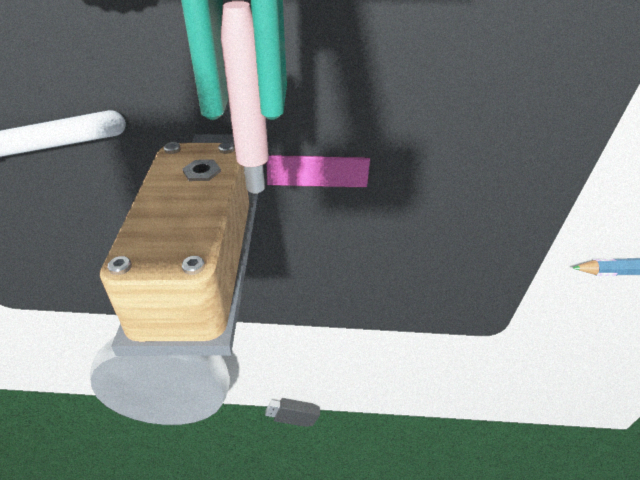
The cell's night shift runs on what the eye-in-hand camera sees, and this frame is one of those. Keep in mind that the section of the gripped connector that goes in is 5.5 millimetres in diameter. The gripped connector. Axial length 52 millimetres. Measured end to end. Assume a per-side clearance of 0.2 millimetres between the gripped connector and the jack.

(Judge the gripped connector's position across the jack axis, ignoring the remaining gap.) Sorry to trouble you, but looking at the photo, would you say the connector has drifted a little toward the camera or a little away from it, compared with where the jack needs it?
toward
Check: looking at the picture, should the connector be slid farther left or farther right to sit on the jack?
Farther left
